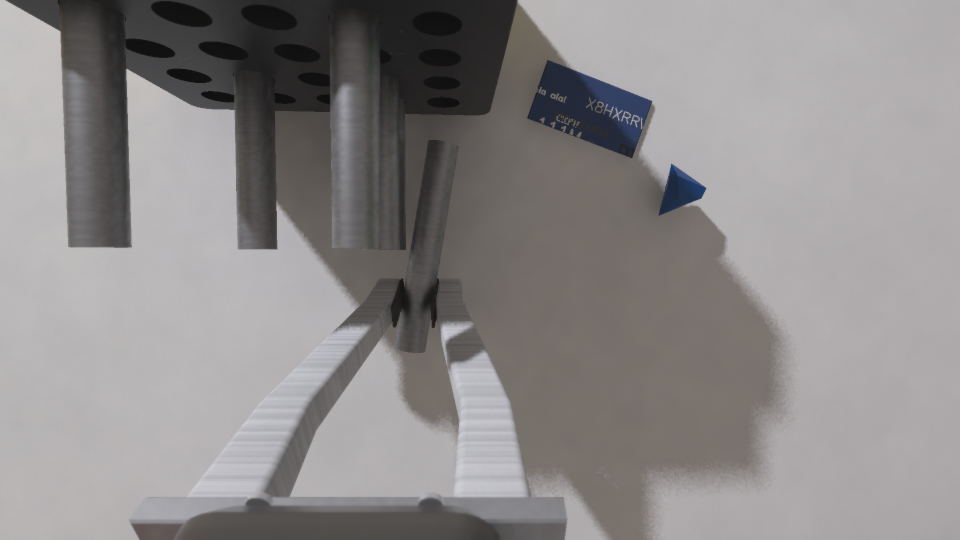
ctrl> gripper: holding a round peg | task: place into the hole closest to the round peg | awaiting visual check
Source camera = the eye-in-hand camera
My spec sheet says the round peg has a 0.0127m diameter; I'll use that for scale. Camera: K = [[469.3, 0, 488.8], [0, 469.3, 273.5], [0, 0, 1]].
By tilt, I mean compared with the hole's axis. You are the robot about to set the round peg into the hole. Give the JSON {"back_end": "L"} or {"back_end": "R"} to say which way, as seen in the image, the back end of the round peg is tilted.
{"back_end": "L"}
